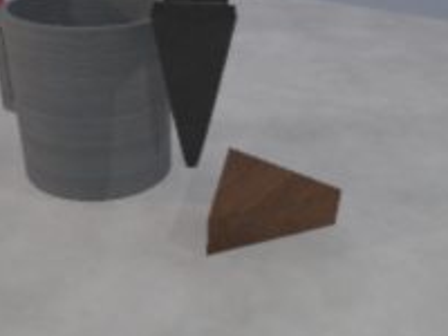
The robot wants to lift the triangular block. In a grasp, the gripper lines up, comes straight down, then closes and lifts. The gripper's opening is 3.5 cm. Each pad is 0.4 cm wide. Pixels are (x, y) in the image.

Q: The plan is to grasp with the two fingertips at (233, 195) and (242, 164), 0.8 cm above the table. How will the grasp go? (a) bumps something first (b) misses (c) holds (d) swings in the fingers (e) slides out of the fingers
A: a
